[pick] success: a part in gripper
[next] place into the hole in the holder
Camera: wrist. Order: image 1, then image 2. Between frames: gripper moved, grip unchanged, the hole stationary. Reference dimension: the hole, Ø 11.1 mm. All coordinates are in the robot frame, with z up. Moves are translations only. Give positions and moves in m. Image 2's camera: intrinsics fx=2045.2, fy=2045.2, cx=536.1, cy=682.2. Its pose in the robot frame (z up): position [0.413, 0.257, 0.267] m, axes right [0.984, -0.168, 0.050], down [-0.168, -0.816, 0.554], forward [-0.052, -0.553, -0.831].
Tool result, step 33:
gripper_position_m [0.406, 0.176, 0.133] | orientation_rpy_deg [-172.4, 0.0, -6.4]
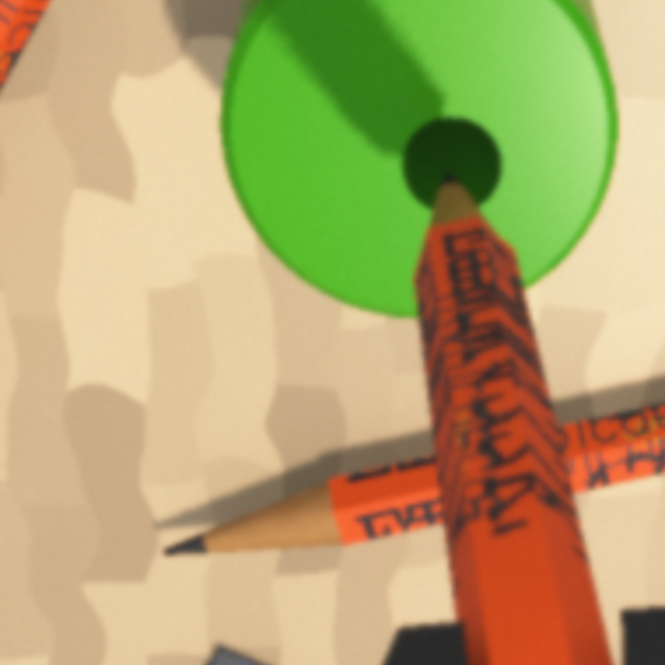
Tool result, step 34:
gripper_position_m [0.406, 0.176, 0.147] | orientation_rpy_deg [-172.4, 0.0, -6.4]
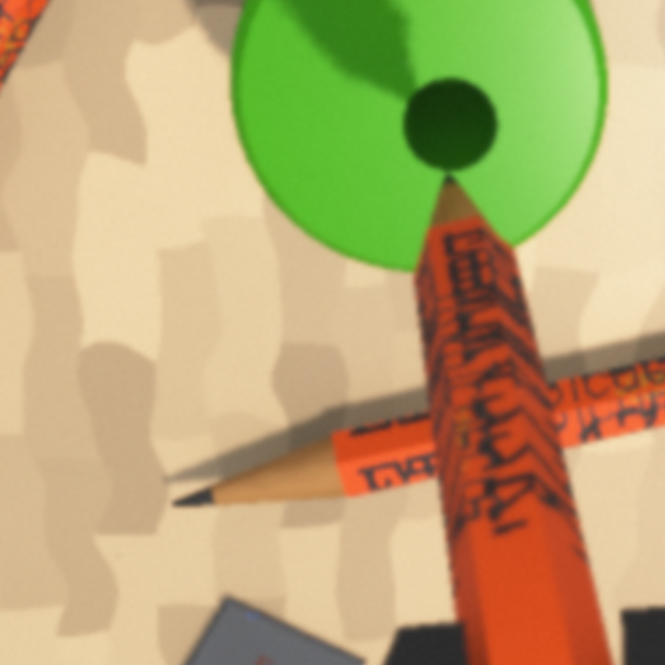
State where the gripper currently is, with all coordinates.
[0.406, 0.176, 0.147]
